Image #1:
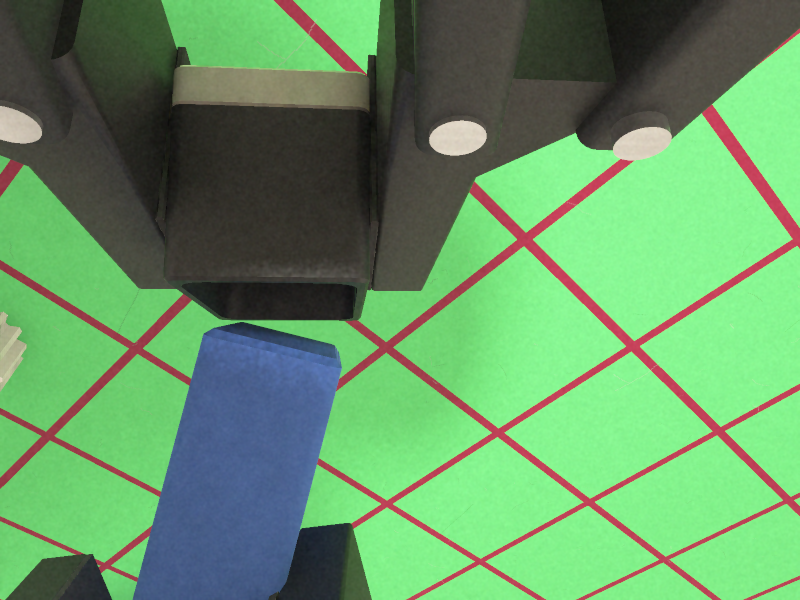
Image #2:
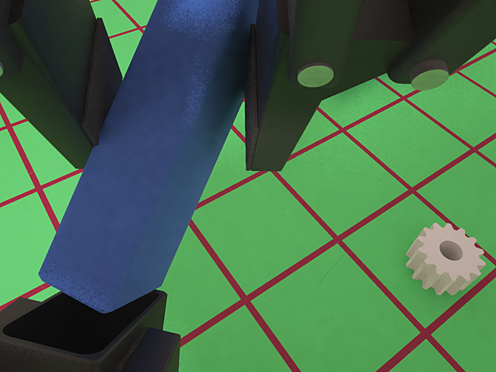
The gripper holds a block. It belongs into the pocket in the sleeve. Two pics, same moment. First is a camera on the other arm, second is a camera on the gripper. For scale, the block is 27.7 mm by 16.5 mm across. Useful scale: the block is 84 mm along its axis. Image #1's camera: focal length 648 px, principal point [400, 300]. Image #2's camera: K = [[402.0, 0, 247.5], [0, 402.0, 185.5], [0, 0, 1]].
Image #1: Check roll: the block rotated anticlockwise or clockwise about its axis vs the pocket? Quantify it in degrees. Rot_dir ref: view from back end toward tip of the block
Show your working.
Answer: Across its tip, its midline runs from [229, 324] to [335, 350]
Matched to the pocket, that would run from [229, 324] to [335, 351]
So it's rolled about 2° clockwise
=> clockwise, 2°
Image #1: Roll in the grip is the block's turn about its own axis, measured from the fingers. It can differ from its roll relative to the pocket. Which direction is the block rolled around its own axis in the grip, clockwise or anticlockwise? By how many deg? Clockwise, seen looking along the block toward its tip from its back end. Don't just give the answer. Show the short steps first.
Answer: Across its tip, its midline runs from [229, 324] to [335, 350]
Square in the fingers, that would run from [233, 324] to [333, 351]
So it's rolled about 15° clockwise
=> clockwise, 15°
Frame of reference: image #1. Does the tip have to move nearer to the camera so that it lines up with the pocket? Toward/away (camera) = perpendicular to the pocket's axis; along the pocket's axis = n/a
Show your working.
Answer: Image #1: tip at [282, 337], pocket at [280, 304]
Image #2: tip at [106, 283], pocket at [91, 309]
Let g be the gap along the axis, d the offset away from image #1's camera, and s the offset to the right in image #1
s ≈ 0.4 mm
In image #1 it looks 4.5 mm out along the axis: 0.99 g + 0.15 d = 4.5
In image #2 it looks 2.4 mm across the axis (right is positive): 0.55 d - 0.83 s = 2.4
Solving: g = 3.8 mm, d = 5.0 mm
=> yes
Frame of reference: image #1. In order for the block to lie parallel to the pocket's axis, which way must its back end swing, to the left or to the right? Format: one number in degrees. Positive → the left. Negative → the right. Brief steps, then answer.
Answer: Tip at [282, 337]
30 mm back along its center line: [225, 554]
If it were straight, that would be at [277, 570]
The difference has a component of 53.9 px to the left
At about 7.82 px/mm, that's 53.9 / 7.82 = 6.9 mm
Its back end leans asin(6.9 / 30) = 13° that way, so its tip points to the right
=> -13
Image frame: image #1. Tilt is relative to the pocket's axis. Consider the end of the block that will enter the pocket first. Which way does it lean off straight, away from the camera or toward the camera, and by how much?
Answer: Toward the camera, 10°
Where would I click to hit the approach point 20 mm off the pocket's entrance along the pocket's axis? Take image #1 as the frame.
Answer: [276, 463]
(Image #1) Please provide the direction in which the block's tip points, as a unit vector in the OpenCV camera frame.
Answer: [0.25, -0.97, 0.03]
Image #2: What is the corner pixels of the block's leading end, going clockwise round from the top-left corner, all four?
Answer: [39, 279], [107, 261], [157, 287], [104, 314]
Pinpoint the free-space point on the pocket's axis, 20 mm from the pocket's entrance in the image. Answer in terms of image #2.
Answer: [101, 215]
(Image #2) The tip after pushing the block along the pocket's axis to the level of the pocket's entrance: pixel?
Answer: [104, 300]
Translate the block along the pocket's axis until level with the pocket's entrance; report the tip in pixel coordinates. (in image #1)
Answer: [283, 310]
